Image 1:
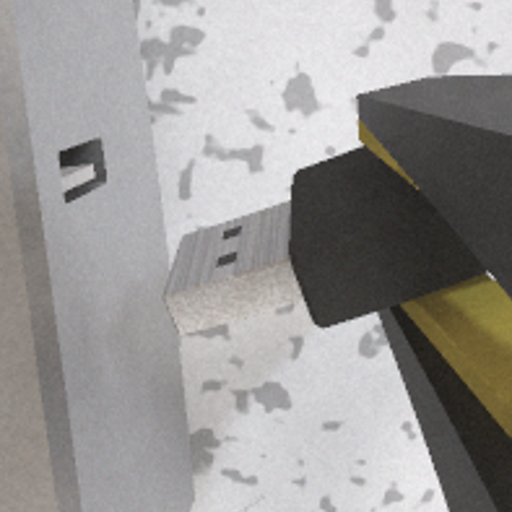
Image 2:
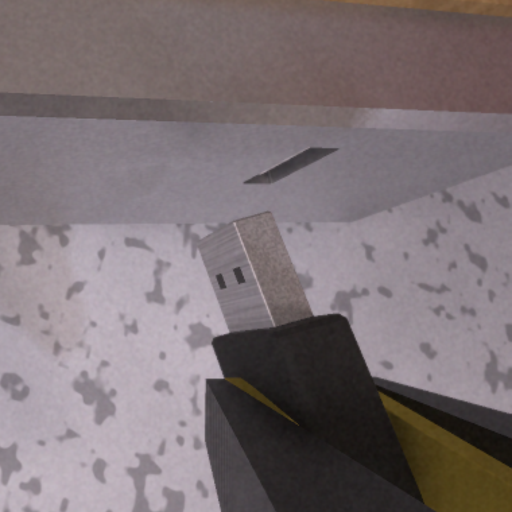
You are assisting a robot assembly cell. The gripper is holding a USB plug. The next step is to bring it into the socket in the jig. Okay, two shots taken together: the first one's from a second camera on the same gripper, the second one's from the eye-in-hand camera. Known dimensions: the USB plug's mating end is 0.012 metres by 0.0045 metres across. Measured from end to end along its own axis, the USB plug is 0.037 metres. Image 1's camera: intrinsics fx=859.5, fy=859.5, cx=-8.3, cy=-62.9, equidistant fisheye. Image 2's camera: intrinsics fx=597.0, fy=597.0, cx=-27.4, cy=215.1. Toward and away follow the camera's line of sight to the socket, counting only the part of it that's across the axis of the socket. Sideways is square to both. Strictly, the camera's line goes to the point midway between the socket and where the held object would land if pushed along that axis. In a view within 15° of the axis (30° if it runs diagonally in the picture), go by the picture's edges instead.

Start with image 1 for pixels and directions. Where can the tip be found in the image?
(179, 283)

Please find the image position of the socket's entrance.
(84, 168)

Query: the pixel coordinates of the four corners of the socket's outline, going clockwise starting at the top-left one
(57, 152), (101, 136), (107, 182), (65, 204)

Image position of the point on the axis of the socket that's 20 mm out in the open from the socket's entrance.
(291, 142)

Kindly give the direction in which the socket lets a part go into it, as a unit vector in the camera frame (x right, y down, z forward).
[-0.89, 0.20, 0.41]

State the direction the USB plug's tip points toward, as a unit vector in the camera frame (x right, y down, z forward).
[-0.85, 0.39, 0.36]

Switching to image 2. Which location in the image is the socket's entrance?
(287, 167)

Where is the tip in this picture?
(230, 227)

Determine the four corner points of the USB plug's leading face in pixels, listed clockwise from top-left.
(194, 241), (232, 220), (271, 209), (228, 232)

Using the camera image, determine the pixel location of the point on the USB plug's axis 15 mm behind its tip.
(279, 353)

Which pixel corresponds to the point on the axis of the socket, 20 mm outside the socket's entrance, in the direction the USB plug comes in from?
(324, 323)

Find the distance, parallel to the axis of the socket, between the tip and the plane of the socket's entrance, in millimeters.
8.5 mm

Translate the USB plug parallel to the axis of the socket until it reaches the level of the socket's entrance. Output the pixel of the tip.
(216, 160)

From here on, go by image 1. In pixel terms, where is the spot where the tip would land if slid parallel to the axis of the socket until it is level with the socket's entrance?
(93, 288)

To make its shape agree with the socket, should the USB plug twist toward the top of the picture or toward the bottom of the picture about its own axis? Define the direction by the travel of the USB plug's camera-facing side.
Up

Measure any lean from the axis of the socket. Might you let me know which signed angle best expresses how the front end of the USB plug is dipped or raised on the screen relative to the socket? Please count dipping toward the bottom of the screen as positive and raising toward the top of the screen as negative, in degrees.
+11°

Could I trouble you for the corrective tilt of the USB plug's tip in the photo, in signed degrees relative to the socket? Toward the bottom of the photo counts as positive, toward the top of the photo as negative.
-11°

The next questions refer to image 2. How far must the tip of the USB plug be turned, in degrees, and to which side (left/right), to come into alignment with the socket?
9 degrees, right

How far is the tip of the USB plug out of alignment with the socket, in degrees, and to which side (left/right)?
9 degrees, left

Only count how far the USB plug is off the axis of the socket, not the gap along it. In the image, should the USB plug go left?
No
